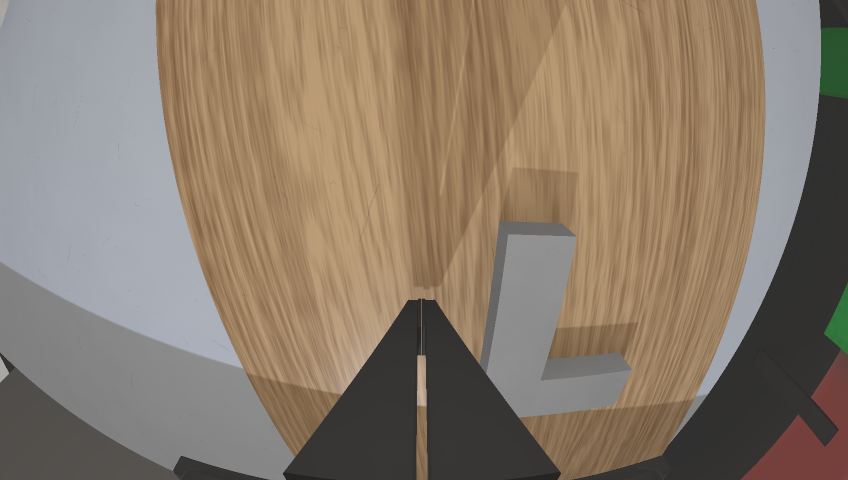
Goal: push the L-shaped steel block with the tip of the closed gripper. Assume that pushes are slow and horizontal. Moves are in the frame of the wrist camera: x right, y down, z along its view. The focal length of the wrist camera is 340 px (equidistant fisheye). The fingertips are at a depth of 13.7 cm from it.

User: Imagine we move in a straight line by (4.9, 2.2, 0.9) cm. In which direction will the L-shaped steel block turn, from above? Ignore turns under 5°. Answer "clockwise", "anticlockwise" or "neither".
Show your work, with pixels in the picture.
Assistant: The push goes from (421, 312) to (528, 351).
In the picture, it goes mostly right.
The center of mass is at (541, 354).
The push's line passes through the center of mass.
Pushing right, through the center of mass, slides it with almost no turn.
Answer: neither
